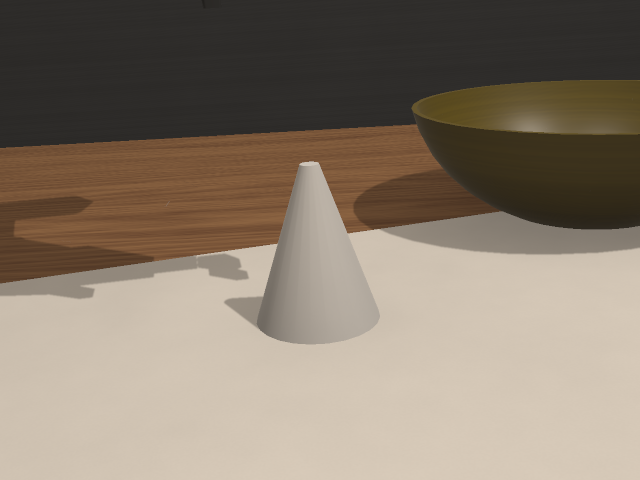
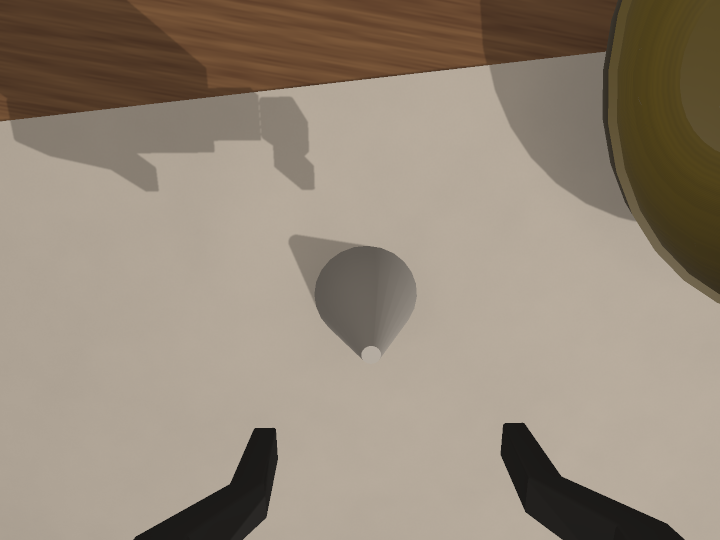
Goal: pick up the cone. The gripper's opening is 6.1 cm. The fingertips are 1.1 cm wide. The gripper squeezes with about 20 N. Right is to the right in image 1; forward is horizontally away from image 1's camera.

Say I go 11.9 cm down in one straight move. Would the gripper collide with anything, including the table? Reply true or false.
true
